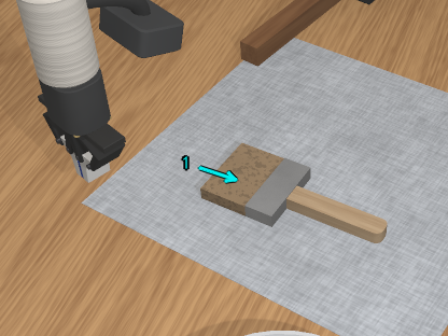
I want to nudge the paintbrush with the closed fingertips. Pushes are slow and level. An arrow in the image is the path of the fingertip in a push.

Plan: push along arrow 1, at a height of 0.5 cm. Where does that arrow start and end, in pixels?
From (200, 168) to (235, 179)

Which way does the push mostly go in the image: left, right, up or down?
right

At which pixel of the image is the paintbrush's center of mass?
(280, 192)

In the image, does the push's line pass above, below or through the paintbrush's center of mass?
Through it

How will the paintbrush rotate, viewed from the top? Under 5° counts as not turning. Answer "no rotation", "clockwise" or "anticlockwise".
no rotation
